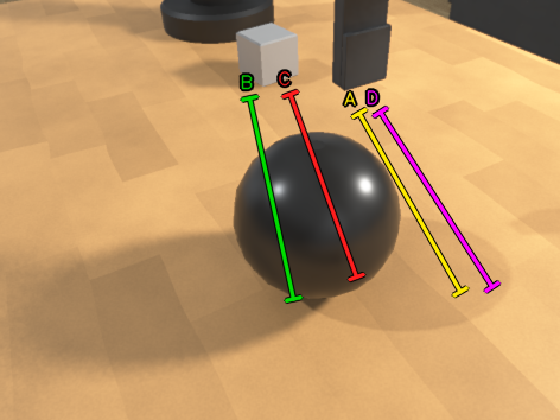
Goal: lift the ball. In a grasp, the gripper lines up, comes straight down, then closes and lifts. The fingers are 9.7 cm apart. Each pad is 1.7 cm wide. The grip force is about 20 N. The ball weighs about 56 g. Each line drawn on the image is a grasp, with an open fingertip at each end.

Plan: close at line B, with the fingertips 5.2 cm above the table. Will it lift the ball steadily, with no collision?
No
